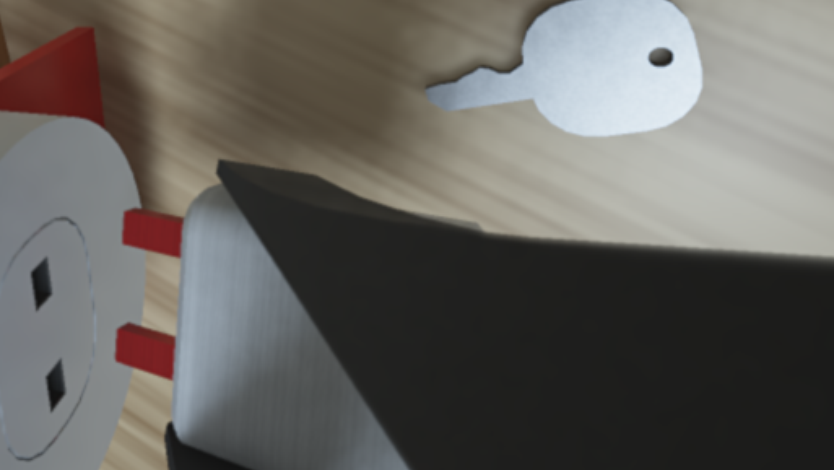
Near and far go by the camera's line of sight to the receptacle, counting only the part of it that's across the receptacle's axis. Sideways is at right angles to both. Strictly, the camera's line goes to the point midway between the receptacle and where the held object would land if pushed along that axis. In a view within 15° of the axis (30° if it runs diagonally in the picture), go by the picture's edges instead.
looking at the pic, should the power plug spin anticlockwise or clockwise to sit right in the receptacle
anticlockwise

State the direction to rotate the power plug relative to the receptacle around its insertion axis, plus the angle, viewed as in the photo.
counterclockwise, 17°

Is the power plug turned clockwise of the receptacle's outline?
Yes.

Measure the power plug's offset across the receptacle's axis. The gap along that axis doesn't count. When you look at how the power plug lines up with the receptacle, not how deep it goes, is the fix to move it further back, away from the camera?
No

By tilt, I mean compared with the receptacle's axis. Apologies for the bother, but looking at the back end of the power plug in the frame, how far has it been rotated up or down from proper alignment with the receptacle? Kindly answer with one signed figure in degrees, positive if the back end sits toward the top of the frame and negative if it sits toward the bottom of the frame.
-4°

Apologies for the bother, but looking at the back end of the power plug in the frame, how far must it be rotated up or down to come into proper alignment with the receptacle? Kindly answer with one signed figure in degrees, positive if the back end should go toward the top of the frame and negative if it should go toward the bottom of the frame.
+4°

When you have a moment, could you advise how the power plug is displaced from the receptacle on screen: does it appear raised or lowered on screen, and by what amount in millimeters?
Raised, 11.8 mm

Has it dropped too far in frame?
No

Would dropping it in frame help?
Yes

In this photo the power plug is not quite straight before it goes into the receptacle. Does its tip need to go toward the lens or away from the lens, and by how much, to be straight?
Toward the lens, 5°

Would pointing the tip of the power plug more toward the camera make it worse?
No

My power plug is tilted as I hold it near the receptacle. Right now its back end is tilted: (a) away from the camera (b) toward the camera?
b
